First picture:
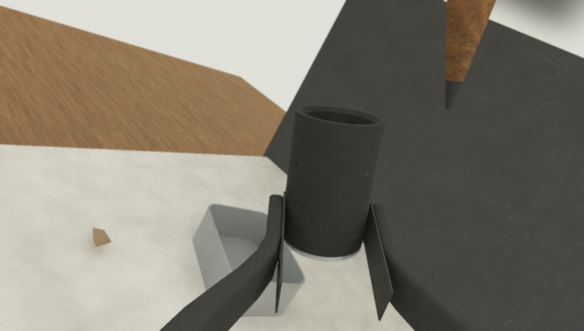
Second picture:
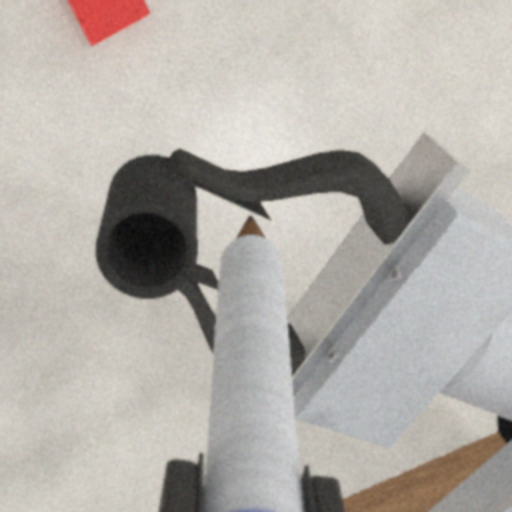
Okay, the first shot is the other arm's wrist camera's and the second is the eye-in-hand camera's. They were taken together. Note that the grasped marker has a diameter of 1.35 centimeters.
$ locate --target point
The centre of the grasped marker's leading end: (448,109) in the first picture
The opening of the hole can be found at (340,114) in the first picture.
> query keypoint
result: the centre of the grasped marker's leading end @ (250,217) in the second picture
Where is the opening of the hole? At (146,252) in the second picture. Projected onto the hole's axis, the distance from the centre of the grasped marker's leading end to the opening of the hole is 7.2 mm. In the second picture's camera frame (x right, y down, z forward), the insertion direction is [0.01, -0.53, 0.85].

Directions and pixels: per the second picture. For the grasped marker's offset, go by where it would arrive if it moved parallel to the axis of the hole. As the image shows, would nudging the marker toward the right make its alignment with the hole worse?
Yes
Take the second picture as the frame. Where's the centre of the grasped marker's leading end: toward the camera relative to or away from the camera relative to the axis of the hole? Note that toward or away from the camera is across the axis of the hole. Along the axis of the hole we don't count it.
toward
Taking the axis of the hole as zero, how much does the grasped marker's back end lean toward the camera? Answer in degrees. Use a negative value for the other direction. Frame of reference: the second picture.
+1
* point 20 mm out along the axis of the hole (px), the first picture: (351,43)
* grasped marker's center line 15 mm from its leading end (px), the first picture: (461,47)
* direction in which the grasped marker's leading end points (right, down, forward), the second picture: [0.07, -0.52, 0.85]
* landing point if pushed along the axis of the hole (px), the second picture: (248,207)
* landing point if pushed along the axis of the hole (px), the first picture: (441,137)
